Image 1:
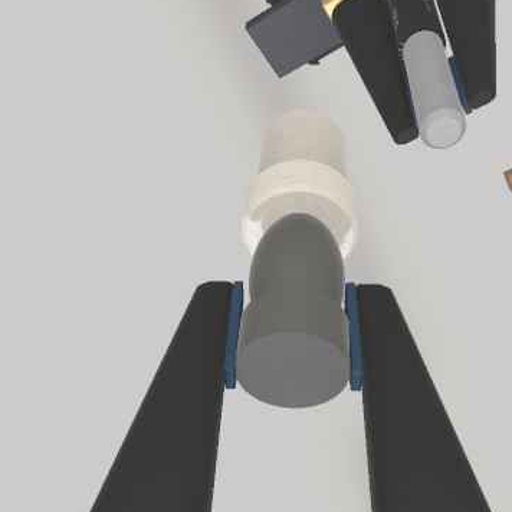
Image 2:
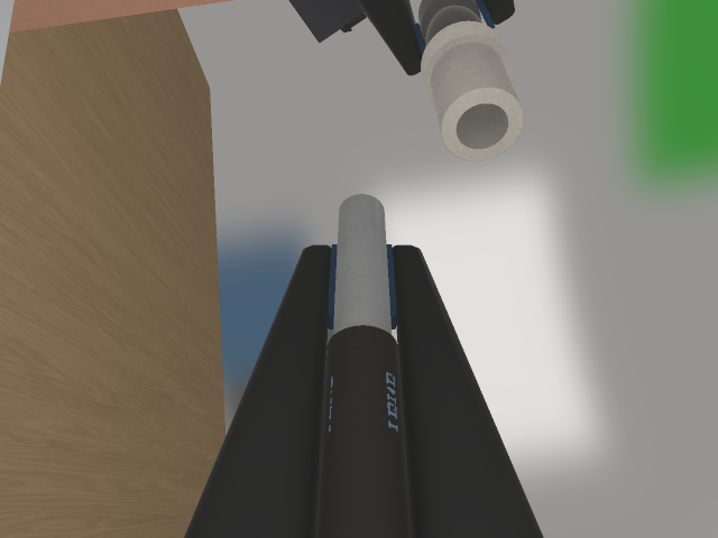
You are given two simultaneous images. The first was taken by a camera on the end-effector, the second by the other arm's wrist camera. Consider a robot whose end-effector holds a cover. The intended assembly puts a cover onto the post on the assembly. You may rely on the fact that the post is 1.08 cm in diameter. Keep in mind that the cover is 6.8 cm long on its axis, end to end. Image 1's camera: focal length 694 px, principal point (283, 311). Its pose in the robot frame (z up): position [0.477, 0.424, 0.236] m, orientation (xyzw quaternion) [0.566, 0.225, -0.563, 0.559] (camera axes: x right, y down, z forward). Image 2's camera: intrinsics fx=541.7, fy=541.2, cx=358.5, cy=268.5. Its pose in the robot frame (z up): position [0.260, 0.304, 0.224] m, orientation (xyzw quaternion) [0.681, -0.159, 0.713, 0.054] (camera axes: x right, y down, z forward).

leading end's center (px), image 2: (482, 127)
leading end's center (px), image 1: (303, 146)
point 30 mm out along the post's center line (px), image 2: (361, 146)
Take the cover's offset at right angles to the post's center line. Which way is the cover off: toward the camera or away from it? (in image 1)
Toward the camera, 7 mm.
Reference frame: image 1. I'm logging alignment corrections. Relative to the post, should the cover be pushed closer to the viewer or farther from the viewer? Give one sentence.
It should be pushed farther from the viewer.
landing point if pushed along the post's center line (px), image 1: (303, 129)
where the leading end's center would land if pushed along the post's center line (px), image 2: (487, 142)
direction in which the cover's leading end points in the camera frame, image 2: [0.00, 0.71, -0.70]
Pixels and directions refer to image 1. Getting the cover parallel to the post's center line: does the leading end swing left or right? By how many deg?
left, 1 degree
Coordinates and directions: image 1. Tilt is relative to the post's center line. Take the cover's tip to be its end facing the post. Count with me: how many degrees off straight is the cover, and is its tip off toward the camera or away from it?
3 degrees, away from the camera.
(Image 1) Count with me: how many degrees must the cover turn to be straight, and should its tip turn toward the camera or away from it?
3 degrees, toward the camera.
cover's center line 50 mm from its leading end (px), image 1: (296, 296)
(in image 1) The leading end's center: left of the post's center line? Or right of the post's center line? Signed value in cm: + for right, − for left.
-3.2
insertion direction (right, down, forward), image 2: [0.00, 0.67, -0.74]
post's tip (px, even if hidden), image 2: (361, 209)
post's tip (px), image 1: (443, 132)
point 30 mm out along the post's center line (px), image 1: (464, 214)
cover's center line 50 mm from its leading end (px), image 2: (454, 36)
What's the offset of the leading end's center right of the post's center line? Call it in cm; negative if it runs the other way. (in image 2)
3.0
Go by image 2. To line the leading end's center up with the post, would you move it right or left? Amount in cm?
left, 3.0 cm
